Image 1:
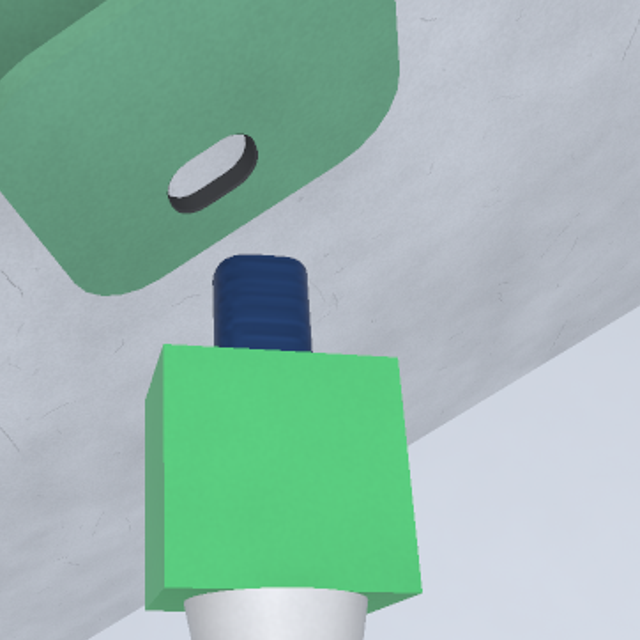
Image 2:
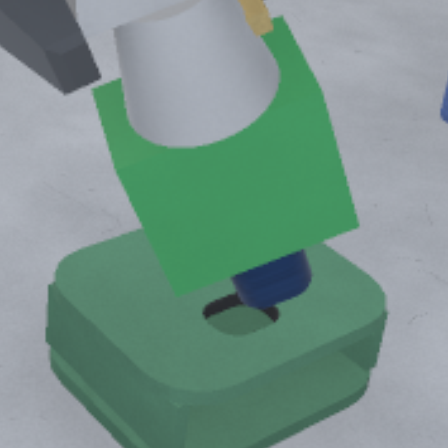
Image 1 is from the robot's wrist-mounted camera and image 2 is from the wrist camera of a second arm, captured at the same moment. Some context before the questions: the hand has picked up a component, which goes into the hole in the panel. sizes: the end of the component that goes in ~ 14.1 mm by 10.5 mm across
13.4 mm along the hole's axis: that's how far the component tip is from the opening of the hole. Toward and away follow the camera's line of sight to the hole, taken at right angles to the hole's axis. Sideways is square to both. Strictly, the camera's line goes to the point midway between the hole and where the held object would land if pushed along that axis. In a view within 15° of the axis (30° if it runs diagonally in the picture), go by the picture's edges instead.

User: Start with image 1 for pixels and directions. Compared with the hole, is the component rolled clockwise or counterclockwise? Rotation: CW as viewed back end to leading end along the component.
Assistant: Clockwise
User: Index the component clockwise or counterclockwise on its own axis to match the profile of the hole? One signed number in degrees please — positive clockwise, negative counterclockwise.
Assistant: -25.3
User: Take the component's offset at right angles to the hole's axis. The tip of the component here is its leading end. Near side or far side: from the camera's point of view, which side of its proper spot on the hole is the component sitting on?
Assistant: Far side
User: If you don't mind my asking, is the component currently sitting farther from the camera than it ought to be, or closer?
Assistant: farther
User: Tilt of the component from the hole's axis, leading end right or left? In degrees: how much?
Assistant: Right, 27.0°
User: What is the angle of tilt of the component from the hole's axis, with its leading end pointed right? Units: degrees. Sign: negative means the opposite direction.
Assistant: 27.0
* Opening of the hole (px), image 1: (213, 175)
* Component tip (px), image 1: (259, 272)
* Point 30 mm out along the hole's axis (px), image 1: (316, 322)
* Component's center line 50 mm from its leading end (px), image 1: (274, 602)
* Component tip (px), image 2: (274, 281)
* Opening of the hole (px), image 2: (241, 312)
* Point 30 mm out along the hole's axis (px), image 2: (261, 181)
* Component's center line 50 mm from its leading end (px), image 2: (202, 90)
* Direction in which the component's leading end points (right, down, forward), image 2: [0.27, 0.67, 0.69]
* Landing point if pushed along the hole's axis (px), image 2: (264, 339)
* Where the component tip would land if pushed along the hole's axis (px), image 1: (217, 212)
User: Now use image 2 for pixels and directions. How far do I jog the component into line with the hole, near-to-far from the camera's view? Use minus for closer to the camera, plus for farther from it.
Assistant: +7.0 mm
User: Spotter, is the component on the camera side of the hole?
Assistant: Yes
